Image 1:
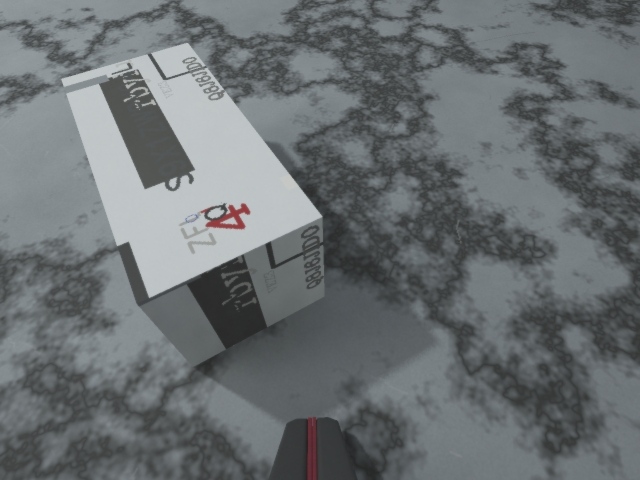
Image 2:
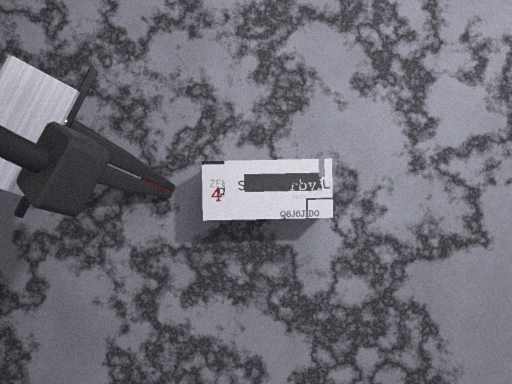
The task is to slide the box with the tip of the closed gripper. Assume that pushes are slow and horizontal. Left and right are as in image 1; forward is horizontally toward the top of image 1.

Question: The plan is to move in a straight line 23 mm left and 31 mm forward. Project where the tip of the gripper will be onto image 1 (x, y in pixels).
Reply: (241, 316)

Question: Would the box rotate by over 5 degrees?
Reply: No

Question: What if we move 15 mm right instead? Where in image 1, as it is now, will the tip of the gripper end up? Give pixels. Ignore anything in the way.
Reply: (366, 422)

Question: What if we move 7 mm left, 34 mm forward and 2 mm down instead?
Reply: (293, 310)
